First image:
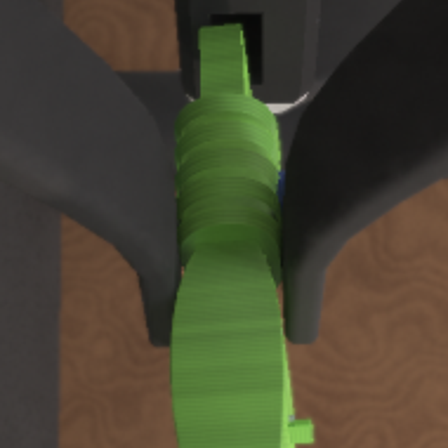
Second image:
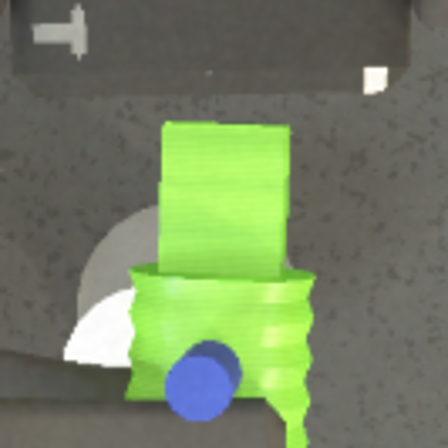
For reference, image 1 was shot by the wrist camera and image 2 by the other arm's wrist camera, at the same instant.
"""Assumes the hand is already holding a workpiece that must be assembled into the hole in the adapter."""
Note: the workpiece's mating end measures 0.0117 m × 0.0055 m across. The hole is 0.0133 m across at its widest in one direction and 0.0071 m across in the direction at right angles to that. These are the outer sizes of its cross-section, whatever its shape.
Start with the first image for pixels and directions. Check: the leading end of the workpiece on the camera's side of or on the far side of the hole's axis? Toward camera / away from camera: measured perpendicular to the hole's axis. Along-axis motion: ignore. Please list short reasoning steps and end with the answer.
The first image: tip at x=225, y=58, hole at x=236, y=51
The second image: tip at x=227, y=123, hole at x=245, y=93
Let g be the gap along the axis, d the offset away from the first image's camera, and s the offset to the right in the first image
s ≈ -1.5 mm
In the first image it looks 0.9 mm out along the axis: 0.74 g + 0.67 d = 0.9
In the second image it looks -1.8 mm across the axis (right is positive): 1.0 d - 0.02 s = -1.8
Solving: g = 2.9 mm, d = -1.8 mm
Final answer: camera's side

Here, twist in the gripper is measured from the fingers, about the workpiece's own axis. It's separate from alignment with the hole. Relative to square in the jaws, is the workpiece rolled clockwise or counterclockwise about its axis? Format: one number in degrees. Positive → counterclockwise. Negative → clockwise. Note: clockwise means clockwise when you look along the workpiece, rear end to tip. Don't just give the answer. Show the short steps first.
Across its tip, its midline runs from x=206, y=60 to x=245, y=56
Square in the fingers, that would run from x=206, y=59 to x=245, y=58
So it's rolled about 6° counterclockwise
Final answer: 6

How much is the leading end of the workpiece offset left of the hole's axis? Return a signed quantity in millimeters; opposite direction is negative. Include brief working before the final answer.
Tip at x=225, y=58, hole at x=236, y=51
Gap along the axis ≈ 2.8 mm
Pushed straight in, it lands at x=225, y=41
Its miss has a component of 11.1 px left
Scale that way ≈ 7.38 px/mm
Offset = 11.1 / 7.38 = 1.5 mm
Final answer: 1.5

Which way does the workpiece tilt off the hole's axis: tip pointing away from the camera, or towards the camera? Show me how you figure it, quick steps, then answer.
If it were straight, the workpiece would be seen about 48° from end-on
It's seen about 45° from end-on
Its rear end leans 48 - 45 = 3° towards the camera, so its tip points away from the camera
Final answer: away

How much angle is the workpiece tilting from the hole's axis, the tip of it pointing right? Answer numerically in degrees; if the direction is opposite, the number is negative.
0

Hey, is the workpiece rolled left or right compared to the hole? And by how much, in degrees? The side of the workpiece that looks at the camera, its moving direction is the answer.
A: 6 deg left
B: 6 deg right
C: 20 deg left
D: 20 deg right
A

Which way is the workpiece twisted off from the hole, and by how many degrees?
Counterclockwise, 6°
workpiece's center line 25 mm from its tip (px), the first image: x=230, y=213
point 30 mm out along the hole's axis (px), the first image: x=242, y=242
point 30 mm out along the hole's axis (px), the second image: x=250, y=405
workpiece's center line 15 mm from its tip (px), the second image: x=222, y=278
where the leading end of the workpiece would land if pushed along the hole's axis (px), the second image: x=227, y=93

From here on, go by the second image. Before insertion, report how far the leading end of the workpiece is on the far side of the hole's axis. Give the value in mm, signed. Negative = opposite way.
1.5

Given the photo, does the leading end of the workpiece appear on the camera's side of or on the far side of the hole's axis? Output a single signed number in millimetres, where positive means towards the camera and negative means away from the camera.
-1.5
